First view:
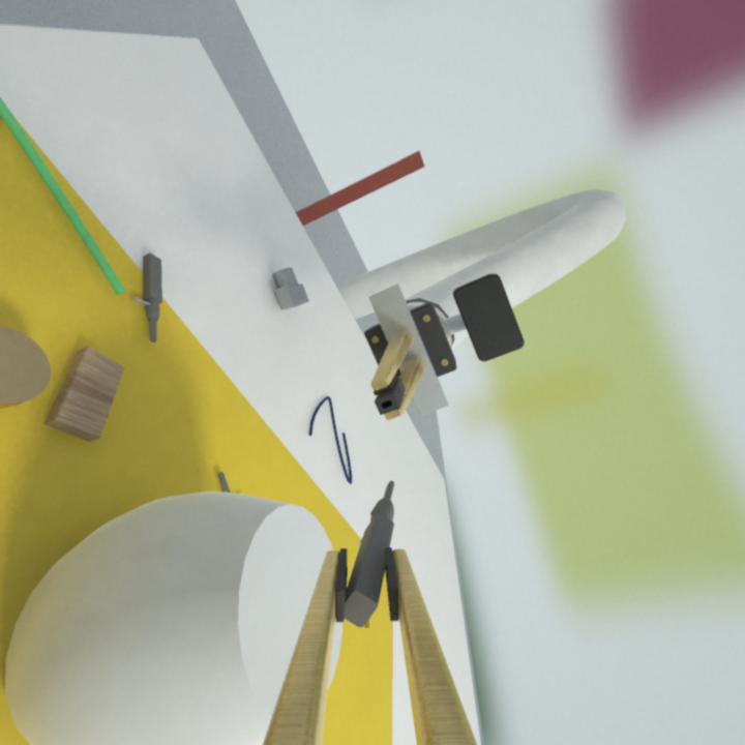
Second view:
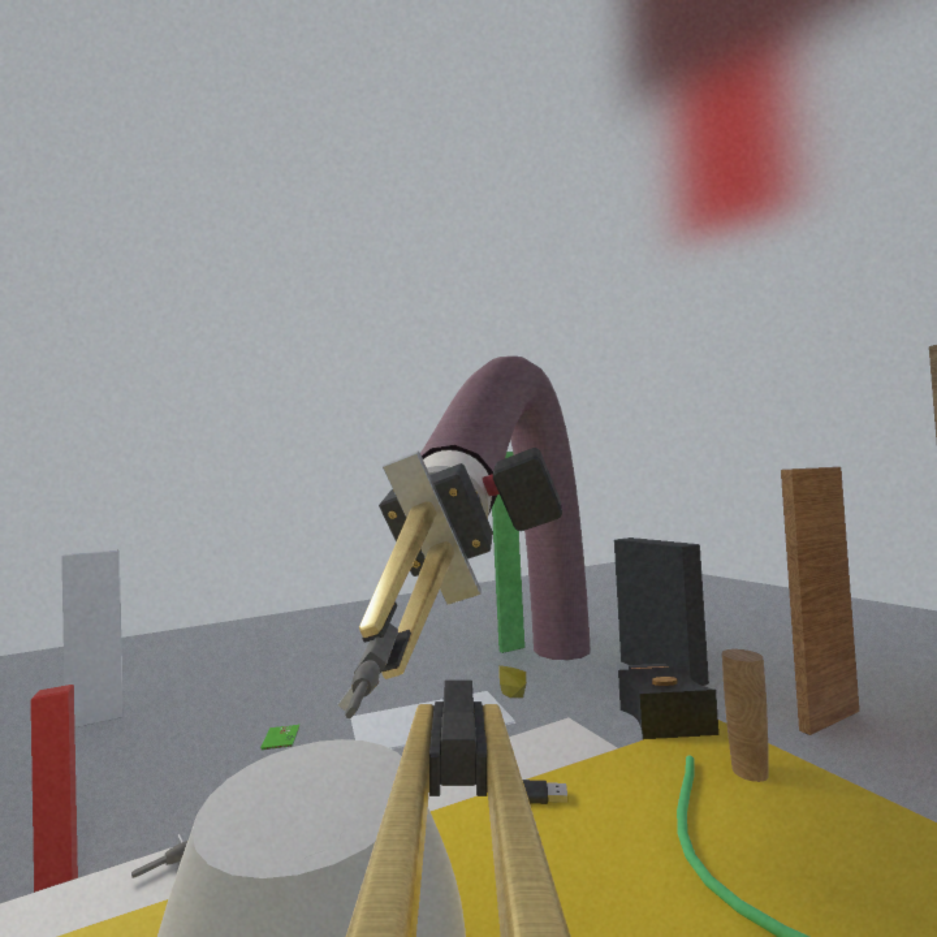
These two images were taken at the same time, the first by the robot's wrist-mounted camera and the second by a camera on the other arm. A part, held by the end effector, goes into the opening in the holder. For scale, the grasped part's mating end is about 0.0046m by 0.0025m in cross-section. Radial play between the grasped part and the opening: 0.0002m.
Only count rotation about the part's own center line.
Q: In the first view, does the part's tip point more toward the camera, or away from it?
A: Away
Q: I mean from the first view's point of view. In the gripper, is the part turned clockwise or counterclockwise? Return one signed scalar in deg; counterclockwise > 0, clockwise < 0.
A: -30
